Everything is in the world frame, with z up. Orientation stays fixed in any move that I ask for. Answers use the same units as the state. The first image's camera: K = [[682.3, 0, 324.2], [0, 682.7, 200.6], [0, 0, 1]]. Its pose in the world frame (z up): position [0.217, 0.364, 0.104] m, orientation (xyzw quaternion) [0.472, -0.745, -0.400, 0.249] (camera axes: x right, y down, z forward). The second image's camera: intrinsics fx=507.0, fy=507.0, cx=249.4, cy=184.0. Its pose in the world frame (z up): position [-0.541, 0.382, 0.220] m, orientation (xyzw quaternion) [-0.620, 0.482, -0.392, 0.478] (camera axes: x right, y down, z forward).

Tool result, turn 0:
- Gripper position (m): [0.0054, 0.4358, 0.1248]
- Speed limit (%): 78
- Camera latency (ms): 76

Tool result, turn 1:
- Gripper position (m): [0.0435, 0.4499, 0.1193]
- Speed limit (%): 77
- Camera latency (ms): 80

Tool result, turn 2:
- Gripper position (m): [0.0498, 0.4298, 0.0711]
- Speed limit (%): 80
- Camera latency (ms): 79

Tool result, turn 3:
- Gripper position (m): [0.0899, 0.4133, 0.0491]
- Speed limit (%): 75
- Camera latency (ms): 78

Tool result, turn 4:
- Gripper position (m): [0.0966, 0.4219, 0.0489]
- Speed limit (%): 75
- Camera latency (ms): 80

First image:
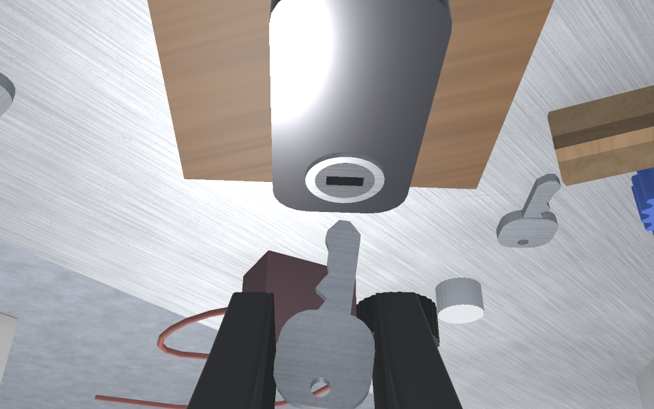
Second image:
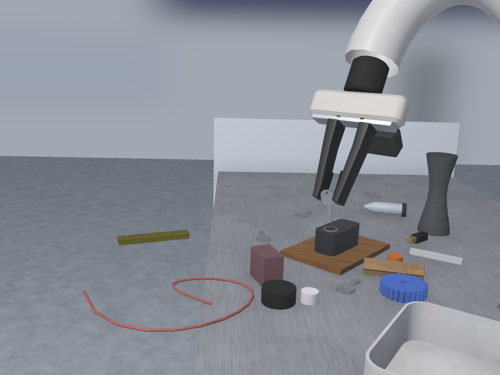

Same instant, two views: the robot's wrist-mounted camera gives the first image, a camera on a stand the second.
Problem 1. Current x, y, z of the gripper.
[0.0966, 0.4219, 0.0489]
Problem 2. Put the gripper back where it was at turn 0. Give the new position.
[0.0054, 0.4358, 0.1248]
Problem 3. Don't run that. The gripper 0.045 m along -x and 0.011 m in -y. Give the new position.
[0.0516, 0.4109, 0.0489]
